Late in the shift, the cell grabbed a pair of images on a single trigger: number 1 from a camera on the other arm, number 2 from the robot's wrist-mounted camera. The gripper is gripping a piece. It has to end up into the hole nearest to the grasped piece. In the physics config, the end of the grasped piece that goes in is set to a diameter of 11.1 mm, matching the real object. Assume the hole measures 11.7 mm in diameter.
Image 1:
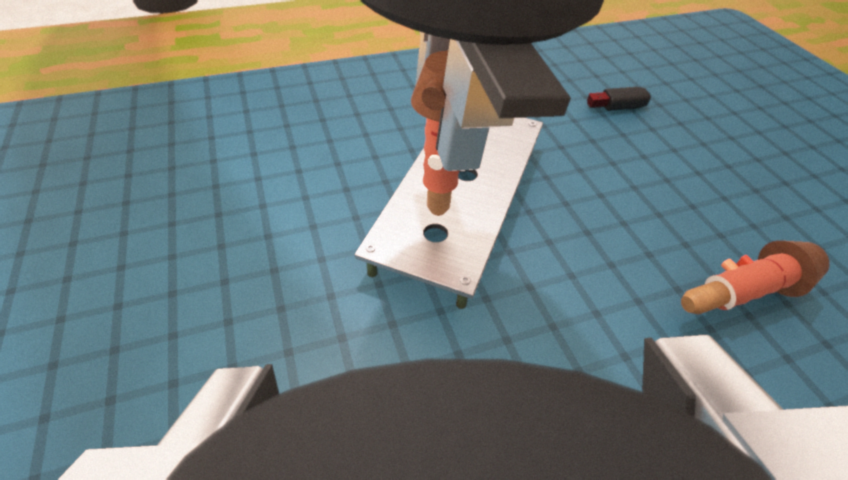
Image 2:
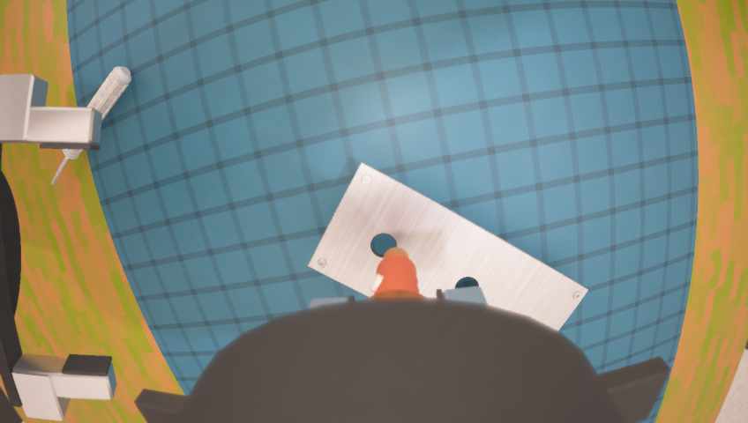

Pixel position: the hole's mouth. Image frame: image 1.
[435, 232]
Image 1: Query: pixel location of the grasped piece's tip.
[438, 210]
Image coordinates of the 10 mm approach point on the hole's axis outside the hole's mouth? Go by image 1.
[436, 218]
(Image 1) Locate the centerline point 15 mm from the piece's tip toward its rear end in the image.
[440, 186]
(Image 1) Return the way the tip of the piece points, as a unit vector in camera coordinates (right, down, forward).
[-0.04, 0.66, 0.75]
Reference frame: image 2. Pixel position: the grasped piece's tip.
[396, 256]
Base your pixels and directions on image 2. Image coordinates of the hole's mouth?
[383, 245]
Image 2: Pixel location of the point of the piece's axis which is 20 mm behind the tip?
[396, 275]
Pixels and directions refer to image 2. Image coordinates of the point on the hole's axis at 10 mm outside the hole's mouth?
[383, 253]
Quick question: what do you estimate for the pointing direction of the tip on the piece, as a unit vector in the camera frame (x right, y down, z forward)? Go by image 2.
[0.05, -0.26, 0.96]
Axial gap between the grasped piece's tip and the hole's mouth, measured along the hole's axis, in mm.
9.5 mm
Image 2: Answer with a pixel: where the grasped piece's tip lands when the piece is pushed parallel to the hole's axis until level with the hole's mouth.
[395, 248]
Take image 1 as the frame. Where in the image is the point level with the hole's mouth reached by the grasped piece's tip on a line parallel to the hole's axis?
[436, 224]
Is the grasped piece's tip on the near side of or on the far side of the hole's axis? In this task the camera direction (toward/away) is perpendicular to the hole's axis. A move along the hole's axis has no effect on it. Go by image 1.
far side
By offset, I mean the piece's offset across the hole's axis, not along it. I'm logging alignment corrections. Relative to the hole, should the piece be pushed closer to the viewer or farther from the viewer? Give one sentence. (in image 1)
It should be pushed closer to the viewer.
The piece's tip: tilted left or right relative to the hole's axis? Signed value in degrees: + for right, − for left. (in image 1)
0
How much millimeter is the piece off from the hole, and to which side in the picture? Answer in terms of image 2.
5.7 mm to the right
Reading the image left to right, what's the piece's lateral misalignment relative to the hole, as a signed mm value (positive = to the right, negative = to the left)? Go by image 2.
+5.7 mm
